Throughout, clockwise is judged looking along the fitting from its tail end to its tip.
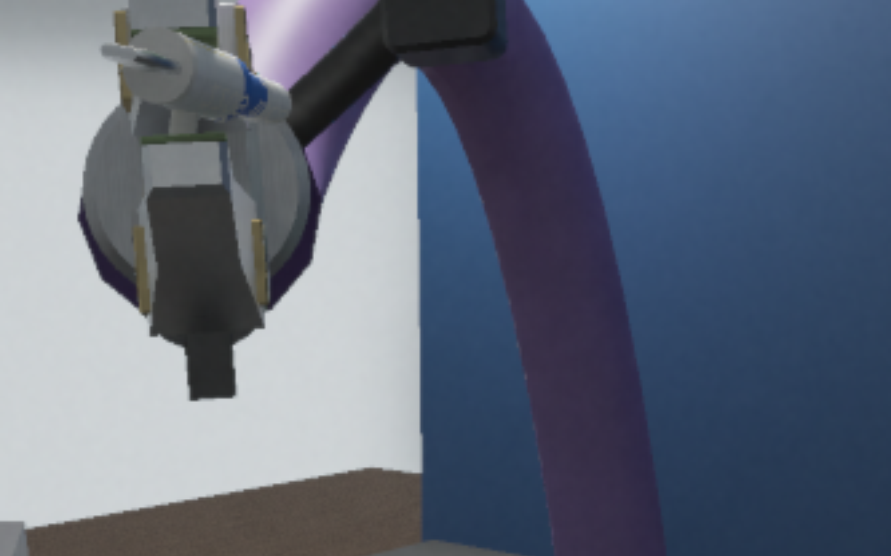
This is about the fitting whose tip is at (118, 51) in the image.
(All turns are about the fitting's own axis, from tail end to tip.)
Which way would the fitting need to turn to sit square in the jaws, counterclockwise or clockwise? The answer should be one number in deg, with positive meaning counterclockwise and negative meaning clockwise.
-16
